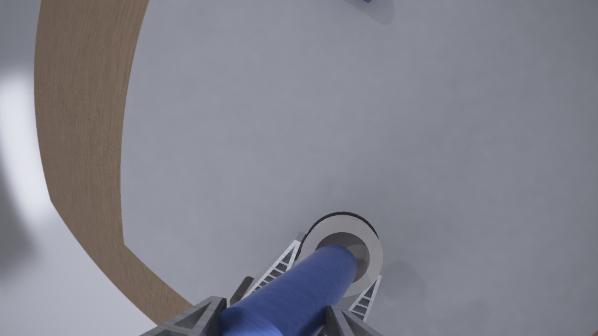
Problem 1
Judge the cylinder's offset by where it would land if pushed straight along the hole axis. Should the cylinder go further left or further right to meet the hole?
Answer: right

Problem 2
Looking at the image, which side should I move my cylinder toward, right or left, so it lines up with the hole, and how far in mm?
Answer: Right, 3.4 mm

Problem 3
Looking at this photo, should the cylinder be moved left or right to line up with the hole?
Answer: It should be moved right.

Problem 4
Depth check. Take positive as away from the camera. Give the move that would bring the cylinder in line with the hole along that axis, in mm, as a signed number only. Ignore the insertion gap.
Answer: -2.2

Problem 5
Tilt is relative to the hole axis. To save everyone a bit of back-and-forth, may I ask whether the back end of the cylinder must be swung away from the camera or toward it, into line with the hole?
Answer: Toward

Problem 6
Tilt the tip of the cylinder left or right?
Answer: Left

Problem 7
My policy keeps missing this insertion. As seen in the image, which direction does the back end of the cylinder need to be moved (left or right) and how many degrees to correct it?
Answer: Right, 15 degrees
